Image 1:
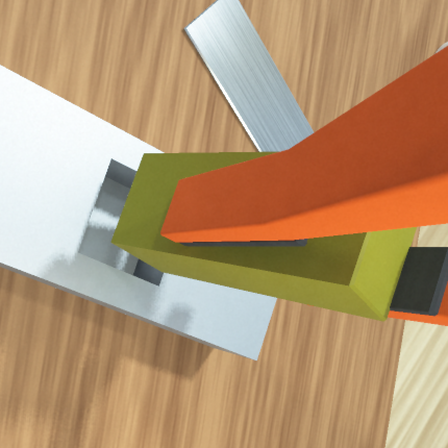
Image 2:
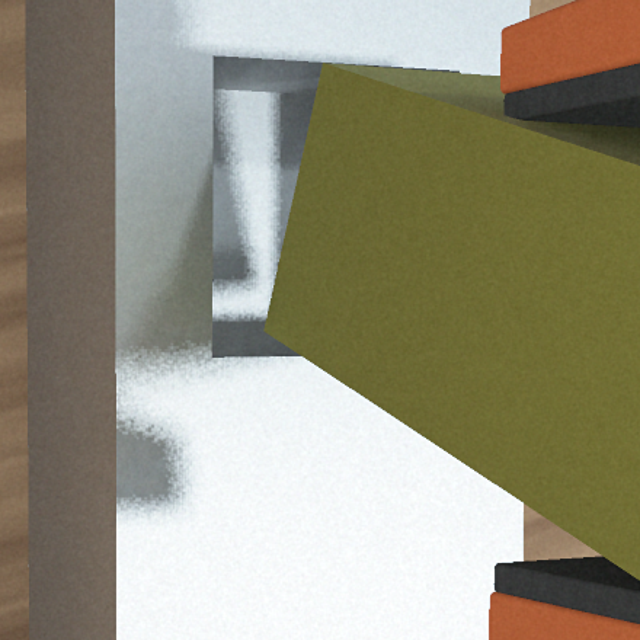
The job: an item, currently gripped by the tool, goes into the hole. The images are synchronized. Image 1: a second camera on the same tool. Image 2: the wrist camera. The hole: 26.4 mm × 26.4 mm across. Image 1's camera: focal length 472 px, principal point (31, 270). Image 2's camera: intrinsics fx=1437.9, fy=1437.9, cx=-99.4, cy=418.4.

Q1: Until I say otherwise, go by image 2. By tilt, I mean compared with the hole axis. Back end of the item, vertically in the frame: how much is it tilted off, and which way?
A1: 20°, down
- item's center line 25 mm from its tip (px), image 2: (612, 296)
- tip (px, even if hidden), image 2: (403, 204)
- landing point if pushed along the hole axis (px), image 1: (138, 217)
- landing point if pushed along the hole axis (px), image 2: (357, 211)
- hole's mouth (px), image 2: (339, 210)
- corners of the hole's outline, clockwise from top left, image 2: (212, 55), (459, 70), (457, 353), (212, 357)
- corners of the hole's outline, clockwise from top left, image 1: (111, 158), (189, 197), (159, 286), (77, 252)

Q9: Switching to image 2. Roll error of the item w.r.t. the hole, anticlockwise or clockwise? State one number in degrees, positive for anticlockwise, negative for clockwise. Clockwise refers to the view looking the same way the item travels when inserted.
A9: -1
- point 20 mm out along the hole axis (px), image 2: (497, 187)
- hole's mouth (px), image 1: (135, 223)
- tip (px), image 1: (152, 215)
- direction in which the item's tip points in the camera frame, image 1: [-0.61, -0.18, 0.77]
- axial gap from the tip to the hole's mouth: 6 mm
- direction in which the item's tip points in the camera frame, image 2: [-0.30, -0.39, 0.87]

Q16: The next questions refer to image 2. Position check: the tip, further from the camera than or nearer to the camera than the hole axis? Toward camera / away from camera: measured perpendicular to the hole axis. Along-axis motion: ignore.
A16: further

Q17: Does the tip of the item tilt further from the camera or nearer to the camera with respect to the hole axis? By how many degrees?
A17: further, 4°

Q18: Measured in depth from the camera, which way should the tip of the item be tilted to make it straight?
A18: Toward the camera
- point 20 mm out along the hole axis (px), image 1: (182, 220)
